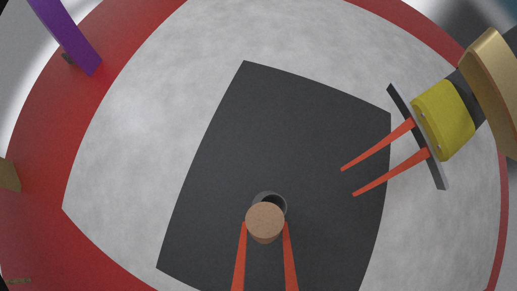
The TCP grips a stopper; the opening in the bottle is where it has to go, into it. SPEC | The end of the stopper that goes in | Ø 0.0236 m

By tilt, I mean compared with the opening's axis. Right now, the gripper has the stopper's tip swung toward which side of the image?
Right

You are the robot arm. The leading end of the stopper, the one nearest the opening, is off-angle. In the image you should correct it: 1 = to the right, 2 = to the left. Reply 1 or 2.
2

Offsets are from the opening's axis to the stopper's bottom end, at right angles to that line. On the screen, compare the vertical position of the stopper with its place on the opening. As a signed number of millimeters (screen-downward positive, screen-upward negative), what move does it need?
-23.0 mm

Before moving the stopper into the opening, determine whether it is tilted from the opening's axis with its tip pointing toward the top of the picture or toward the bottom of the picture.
down

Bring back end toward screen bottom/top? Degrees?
Toward screen bottom, 21°
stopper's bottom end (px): [264, 233]
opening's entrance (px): [272, 207]
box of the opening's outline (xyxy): [259, 194, 285, 220]
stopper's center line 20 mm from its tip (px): [264, 228]
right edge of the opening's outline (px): [285, 207]
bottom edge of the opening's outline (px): [272, 220]
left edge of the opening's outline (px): [259, 207]
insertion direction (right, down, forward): [-0.05, 0.32, 0.94]
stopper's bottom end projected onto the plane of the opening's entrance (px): [264, 231]
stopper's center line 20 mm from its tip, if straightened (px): [266, 237]
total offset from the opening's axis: 24.3 mm
